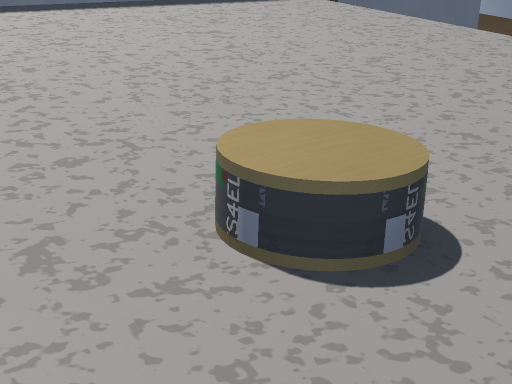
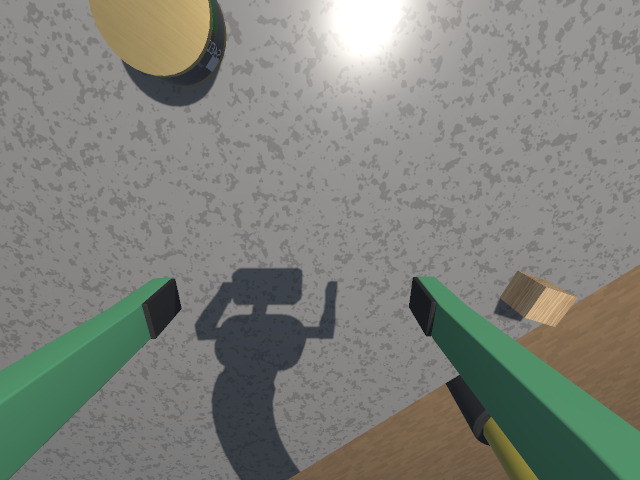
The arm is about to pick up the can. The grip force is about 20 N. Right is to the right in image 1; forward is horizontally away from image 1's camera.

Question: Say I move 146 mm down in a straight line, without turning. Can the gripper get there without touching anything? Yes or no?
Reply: Yes
